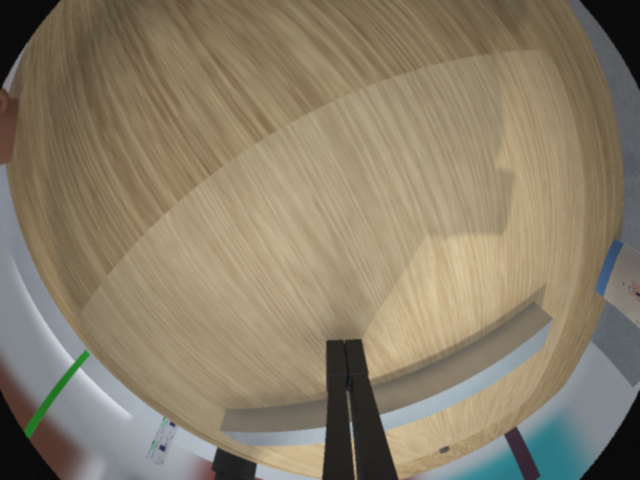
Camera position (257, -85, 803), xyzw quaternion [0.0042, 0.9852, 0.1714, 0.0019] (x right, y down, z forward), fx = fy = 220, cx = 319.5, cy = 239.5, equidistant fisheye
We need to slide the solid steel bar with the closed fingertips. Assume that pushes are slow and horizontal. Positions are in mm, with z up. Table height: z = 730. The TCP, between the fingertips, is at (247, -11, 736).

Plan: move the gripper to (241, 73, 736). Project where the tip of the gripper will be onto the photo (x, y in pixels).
(345, 421)

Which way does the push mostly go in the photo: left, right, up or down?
down

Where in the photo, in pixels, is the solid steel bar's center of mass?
(385, 408)

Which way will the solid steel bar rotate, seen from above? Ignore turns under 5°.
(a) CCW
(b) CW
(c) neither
a

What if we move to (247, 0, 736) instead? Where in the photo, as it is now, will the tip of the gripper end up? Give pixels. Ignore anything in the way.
(343, 363)
